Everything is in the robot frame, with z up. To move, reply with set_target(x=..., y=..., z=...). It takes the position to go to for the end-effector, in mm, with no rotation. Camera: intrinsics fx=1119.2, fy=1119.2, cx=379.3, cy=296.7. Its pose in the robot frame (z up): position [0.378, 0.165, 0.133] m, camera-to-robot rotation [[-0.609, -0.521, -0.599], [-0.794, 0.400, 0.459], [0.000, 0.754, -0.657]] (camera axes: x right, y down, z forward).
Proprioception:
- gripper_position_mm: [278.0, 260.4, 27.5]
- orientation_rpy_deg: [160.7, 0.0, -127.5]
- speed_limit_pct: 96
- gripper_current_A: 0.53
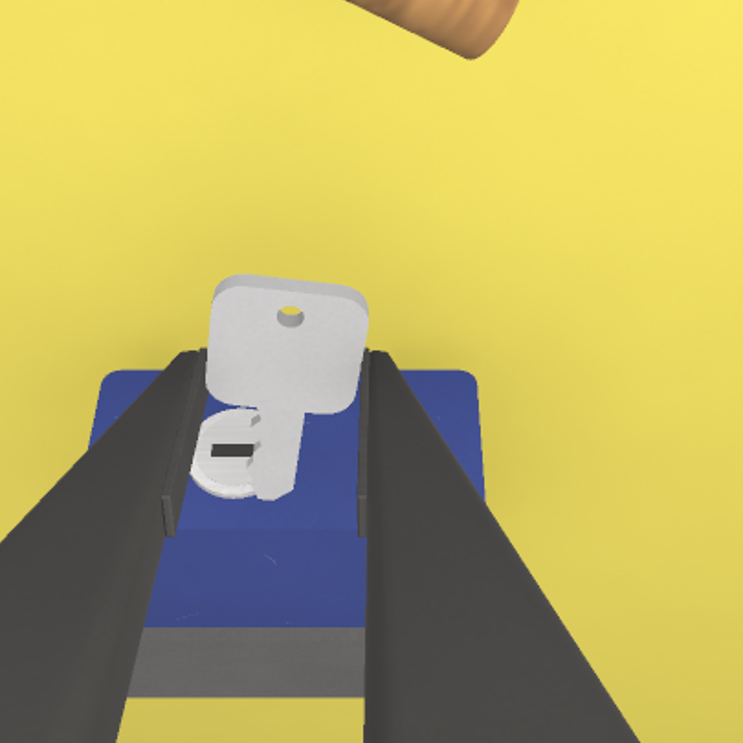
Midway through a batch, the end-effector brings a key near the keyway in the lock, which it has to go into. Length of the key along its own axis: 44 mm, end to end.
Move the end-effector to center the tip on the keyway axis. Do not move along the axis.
set_target(x=281.6, y=265.1, z=17.3)
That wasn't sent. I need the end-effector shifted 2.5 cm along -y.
set_target(x=278.0, y=235.4, z=27.5)
